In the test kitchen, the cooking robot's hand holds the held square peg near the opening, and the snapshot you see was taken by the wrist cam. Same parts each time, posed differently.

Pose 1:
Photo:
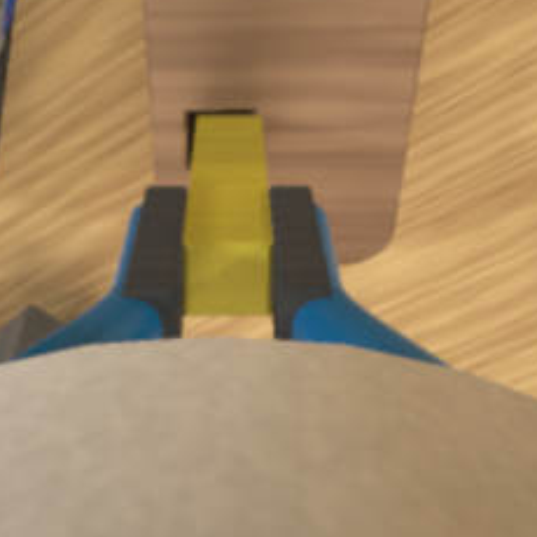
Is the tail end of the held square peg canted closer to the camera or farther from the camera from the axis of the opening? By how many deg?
Closer, 11 degrees

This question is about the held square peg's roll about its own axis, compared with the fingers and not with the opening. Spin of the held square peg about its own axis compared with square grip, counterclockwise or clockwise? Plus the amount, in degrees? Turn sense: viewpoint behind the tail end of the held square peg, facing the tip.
0 degrees

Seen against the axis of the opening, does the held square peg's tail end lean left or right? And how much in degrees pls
Left, 1 degree

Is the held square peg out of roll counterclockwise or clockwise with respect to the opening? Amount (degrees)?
0 degrees

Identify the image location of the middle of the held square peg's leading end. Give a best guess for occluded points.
(229, 143)

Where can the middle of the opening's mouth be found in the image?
(220, 140)

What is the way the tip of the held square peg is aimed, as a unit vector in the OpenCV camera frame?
[0.00, -0.38, 0.93]

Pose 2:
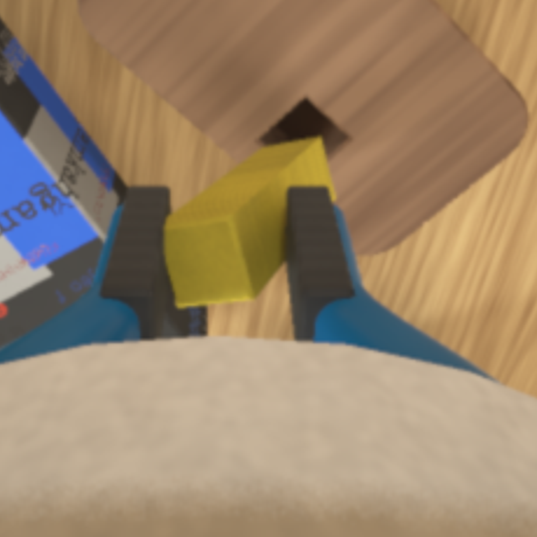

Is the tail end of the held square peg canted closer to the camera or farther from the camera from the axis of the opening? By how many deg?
Closer, 18 degrees

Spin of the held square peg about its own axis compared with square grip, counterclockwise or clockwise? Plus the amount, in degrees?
Counterclockwise, 16 degrees

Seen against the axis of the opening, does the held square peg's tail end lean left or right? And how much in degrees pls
Left, 20 degrees

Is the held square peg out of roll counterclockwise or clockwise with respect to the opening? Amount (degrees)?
Clockwise, 27 degrees

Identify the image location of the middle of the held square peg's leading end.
(299, 171)

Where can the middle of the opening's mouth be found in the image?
(304, 139)

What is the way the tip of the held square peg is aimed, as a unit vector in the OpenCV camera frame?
[0.37, -0.21, 0.91]

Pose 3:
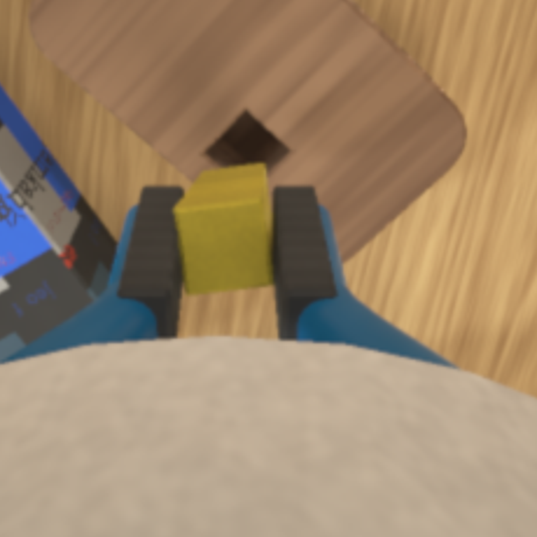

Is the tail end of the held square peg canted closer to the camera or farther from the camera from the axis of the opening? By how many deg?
Closer, 16 degrees

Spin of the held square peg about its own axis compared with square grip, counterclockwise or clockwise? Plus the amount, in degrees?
Counterclockwise, 8 degrees

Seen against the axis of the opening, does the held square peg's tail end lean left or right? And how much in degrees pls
Left, 2 degrees

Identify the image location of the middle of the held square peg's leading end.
(238, 197)

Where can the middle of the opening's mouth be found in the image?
(247, 152)

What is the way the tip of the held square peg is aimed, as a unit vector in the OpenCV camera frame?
[0.05, -0.04, 1.00]

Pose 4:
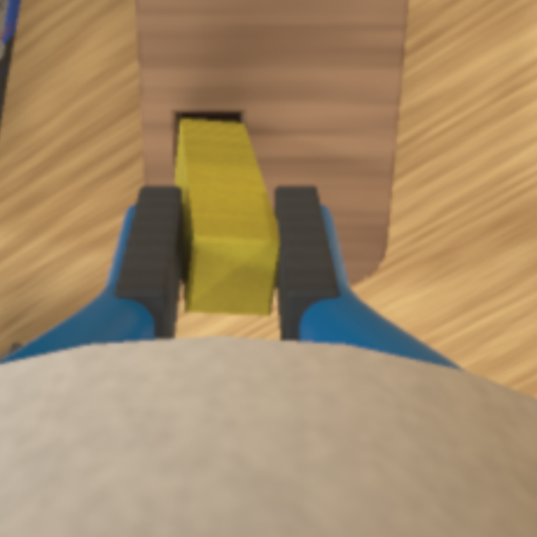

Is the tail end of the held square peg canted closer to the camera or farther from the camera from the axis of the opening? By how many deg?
Closer, 3 degrees

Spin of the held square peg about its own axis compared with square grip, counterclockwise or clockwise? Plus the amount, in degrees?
Clockwise, 7 degrees

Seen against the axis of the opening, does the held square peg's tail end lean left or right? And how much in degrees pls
Right, 6 degrees

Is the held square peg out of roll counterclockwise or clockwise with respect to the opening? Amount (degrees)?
Clockwise, 7 degrees

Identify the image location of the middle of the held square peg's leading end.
(208, 149)

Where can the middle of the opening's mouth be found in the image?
(209, 144)

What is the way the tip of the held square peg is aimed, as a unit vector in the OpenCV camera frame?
[-0.10, -0.34, 0.94]

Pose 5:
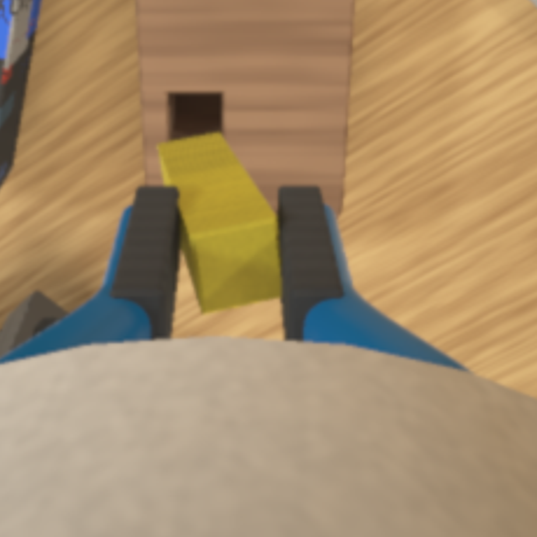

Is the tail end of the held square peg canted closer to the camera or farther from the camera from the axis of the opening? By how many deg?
Closer, 10 degrees

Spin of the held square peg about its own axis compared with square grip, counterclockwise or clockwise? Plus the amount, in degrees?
Counterclockwise, 8 degrees

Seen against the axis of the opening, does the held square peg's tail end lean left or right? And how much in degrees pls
Right, 10 degrees

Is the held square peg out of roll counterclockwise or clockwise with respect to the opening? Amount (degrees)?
Counterclockwise, 7 degrees

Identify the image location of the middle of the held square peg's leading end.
(192, 166)

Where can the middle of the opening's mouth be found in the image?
(195, 118)

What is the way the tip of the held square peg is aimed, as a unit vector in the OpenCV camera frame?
[-0.19, -0.23, 0.95]

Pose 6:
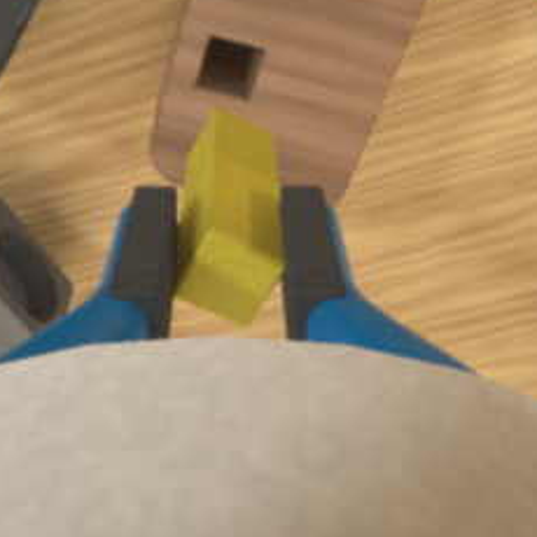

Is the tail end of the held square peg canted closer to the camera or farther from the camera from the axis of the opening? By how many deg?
Closer, 5 degrees

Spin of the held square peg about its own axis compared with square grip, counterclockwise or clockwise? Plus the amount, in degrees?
Clockwise, 28 degrees

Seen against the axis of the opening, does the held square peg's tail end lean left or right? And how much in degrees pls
0 degrees

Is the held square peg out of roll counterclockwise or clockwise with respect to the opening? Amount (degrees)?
Clockwise, 12 degrees

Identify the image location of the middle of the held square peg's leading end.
(230, 143)

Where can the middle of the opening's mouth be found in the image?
(230, 69)

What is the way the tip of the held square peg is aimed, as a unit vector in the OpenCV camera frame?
[0.00, -0.38, 0.93]

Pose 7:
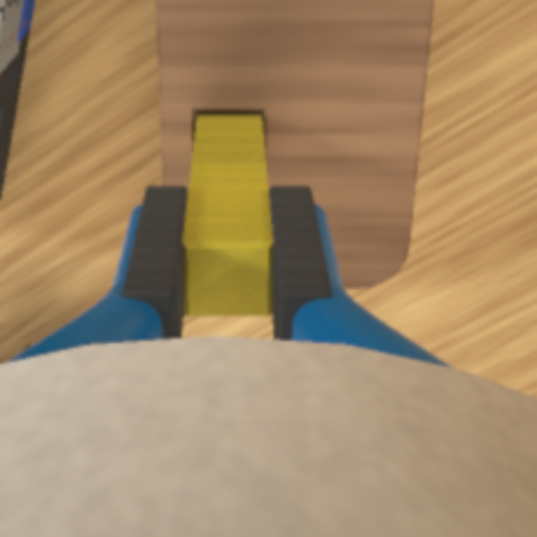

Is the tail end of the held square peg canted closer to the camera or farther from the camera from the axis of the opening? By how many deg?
0 degrees

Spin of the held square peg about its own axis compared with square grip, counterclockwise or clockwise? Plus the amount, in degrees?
0 degrees

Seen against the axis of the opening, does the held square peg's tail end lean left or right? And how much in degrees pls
0 degrees

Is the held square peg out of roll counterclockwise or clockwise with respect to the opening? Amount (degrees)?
0 degrees

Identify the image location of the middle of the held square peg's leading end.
(229, 143)

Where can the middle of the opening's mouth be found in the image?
(229, 143)

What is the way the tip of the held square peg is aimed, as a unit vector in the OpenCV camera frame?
[0.00, -0.38, 0.93]
